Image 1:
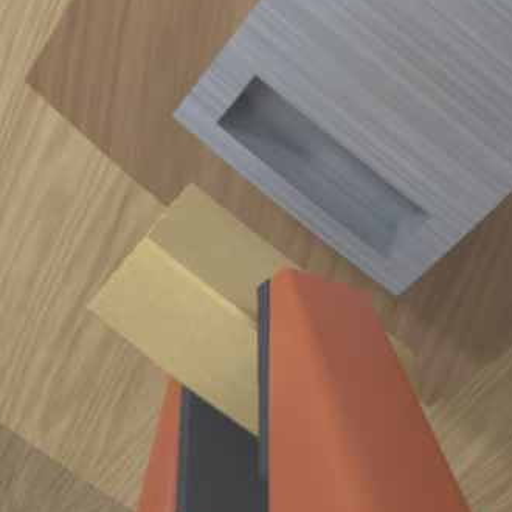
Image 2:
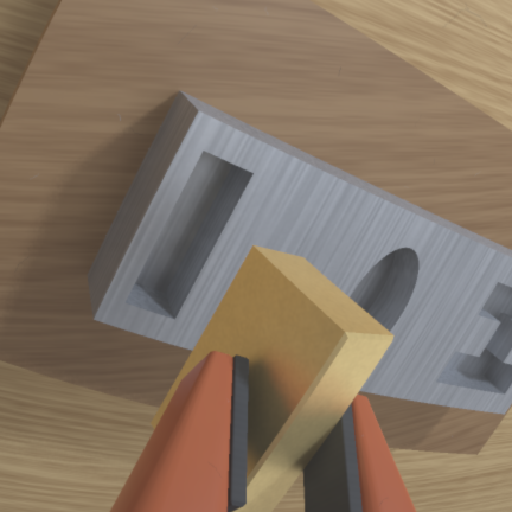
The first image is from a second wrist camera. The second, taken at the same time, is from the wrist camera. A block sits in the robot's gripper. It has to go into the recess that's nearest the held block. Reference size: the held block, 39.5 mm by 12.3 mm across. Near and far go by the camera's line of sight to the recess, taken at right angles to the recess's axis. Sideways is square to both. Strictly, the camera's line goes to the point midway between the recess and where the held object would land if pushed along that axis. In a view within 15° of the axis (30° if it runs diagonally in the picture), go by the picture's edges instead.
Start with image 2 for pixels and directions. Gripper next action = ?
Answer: Swing the block's tail end 10.0° to the left and 13.8° nearer to the camera, pivoting on its leading end. Shift the block 2.8 mm to the right and 2.1 mm nearer to the camera. Then slide it straight in.
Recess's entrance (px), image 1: (322, 170)
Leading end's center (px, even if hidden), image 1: (276, 299)
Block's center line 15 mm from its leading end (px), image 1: (263, 346)
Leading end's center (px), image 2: (223, 342)
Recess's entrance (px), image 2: (187, 239)
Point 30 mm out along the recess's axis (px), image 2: (223, 308)
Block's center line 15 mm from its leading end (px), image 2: (270, 398)
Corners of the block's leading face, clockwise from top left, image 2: (251, 246), (297, 257), (200, 419), (153, 418)
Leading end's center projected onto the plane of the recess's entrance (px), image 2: (180, 252)
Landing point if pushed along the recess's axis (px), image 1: (336, 183)
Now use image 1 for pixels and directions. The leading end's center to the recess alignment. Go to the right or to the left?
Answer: Left
